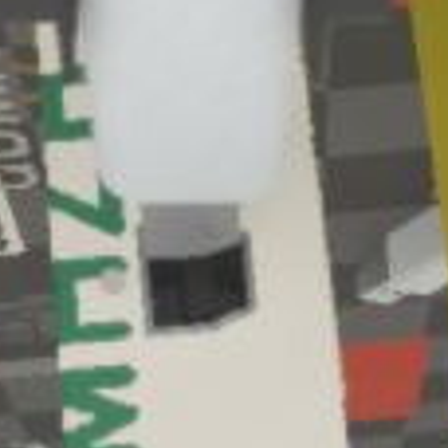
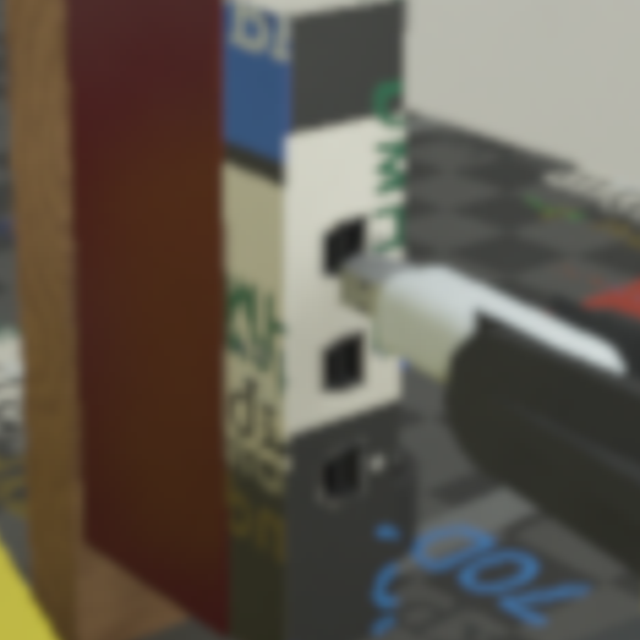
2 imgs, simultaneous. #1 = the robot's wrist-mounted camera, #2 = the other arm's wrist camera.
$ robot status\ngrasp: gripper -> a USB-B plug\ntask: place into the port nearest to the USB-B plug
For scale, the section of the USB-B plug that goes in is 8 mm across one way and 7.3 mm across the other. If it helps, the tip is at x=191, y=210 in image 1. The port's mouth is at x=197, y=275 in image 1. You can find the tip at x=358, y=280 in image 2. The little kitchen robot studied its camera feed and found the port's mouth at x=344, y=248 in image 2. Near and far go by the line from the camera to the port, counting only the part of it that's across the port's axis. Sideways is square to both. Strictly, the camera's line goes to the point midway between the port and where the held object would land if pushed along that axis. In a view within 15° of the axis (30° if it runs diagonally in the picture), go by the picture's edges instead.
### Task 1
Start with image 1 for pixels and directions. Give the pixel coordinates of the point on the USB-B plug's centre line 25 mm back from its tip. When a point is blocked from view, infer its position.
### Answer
x=190, y=34

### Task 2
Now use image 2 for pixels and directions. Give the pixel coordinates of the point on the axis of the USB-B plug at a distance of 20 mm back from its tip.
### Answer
x=447, y=325

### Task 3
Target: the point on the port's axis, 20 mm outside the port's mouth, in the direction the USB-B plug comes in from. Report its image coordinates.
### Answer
x=433, y=287

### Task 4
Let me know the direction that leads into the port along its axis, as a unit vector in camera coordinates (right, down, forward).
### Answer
[-0.72, -0.25, 0.65]

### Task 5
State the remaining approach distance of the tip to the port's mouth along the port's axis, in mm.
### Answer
3.2 mm

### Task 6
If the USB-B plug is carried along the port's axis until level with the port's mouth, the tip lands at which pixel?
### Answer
x=344, y=274

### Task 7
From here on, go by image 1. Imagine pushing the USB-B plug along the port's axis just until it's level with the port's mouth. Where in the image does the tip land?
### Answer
x=191, y=227

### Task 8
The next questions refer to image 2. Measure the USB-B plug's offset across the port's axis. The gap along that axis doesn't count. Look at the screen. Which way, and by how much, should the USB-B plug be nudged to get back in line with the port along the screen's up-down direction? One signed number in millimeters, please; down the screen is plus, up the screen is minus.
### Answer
-3.4 mm

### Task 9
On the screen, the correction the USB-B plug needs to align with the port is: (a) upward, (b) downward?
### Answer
(a) upward

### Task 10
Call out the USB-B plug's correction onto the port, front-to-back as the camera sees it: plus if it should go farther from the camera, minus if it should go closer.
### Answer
-2.2 mm

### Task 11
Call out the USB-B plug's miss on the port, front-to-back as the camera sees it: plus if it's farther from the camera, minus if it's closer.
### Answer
+2.2 mm

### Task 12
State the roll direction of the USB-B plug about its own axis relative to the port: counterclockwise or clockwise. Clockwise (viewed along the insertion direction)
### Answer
Clockwise

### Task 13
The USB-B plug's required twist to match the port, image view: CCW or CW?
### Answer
CCW
